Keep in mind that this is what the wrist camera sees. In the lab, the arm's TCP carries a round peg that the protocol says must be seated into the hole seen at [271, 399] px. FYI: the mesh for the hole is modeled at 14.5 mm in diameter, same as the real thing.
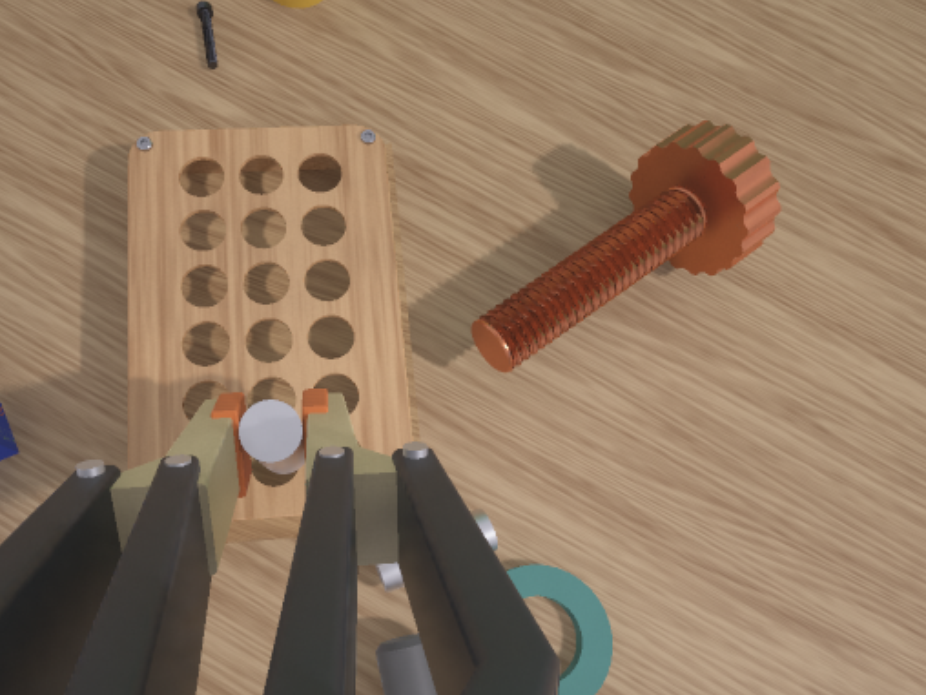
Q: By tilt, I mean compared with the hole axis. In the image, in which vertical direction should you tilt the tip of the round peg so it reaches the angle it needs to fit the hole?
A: Down
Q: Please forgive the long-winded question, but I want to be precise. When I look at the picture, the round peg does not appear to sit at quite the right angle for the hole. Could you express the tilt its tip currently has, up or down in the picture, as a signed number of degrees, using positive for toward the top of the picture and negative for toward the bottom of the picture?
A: +5°
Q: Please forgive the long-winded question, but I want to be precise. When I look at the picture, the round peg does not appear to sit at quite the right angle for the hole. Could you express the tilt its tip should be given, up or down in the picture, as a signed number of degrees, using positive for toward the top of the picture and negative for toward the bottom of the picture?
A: -5°
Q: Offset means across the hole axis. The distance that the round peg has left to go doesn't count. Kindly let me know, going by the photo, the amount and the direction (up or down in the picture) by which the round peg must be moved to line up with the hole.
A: Up, 16 mm
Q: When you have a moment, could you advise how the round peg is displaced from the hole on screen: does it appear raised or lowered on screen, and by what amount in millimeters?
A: Lowered, 16 mm
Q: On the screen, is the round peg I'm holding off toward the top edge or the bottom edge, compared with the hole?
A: bottom
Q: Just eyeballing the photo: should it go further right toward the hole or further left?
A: It should go further left.
